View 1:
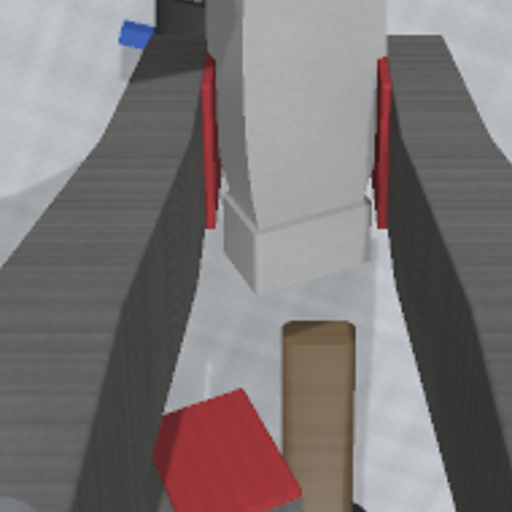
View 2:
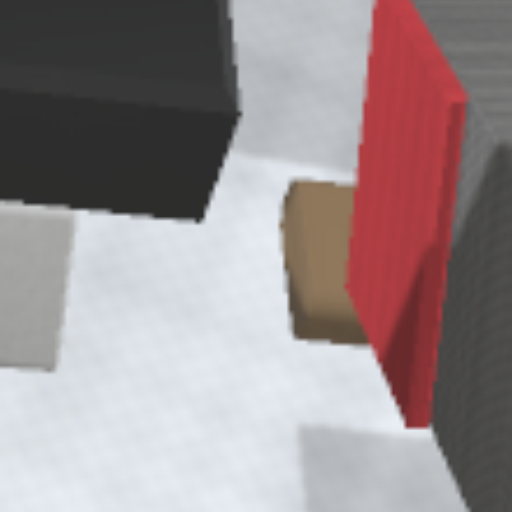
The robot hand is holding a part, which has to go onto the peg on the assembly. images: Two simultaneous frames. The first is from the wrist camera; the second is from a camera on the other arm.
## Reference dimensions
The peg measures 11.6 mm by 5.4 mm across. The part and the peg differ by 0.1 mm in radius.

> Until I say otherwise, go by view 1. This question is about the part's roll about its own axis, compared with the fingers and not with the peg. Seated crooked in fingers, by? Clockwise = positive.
-26°

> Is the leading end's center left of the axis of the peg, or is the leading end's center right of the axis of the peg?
Left

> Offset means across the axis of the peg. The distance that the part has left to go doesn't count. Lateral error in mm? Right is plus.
-3.3 mm

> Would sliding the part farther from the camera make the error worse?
No

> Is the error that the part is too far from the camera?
No

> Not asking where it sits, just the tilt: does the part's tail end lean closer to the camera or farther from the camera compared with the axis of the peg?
Farther

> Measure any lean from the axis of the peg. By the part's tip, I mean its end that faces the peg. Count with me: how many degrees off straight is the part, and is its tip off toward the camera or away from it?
2 degrees, toward the camera.

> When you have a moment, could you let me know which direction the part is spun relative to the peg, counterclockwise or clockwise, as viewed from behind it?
Counterclockwise

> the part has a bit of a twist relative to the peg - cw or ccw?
ccw
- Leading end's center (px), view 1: (296, 257)
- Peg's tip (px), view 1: (318, 332)
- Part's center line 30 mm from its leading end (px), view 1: (296, 67)
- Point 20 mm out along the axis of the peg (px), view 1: (319, 223)
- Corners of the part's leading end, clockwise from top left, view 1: (222, 251), (333, 220), (372, 262), (256, 298)
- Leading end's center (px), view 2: (56, 227)
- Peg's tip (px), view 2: (295, 257)
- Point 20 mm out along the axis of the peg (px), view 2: (9, 226)
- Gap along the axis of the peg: 17.7 mm
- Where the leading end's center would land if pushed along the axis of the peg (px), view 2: (317, 255)
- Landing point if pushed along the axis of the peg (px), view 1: (296, 355)

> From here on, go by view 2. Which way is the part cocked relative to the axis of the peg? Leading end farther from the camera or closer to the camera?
Closer

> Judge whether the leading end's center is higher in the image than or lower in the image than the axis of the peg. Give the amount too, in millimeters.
Higher, 0.3 mm
